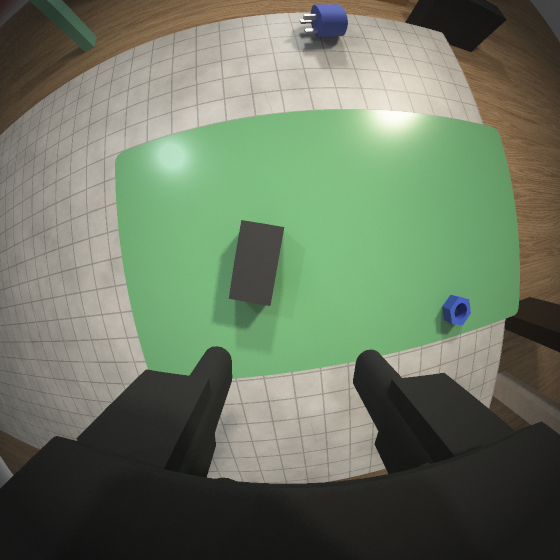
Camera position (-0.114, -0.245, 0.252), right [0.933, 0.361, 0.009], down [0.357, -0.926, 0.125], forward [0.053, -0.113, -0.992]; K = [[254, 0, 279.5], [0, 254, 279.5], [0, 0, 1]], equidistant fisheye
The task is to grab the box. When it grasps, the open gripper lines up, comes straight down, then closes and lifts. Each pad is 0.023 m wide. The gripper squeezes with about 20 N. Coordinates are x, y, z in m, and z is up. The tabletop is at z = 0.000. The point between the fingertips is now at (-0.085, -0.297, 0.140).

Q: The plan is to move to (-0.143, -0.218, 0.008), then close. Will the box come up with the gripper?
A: No

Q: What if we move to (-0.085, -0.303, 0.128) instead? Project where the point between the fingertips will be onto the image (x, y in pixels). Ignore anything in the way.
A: (288, 369)

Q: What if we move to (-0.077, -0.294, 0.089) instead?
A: (302, 334)
